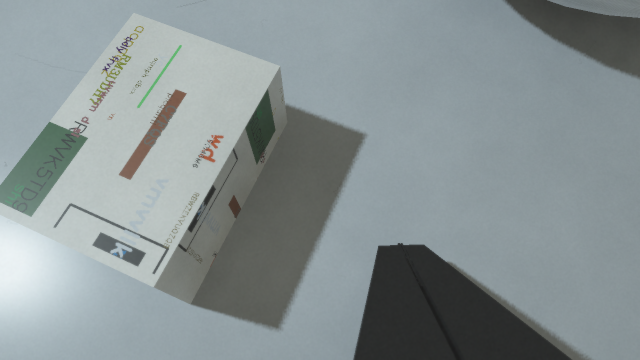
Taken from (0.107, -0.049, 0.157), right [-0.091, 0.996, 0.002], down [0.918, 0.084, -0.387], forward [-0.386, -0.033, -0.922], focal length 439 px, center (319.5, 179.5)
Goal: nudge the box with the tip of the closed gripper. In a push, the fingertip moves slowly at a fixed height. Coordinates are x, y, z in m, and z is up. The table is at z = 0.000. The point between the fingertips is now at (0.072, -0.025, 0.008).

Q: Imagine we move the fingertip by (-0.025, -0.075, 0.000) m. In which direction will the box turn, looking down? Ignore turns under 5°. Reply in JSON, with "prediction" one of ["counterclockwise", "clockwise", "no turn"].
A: {"prediction": "no turn"}
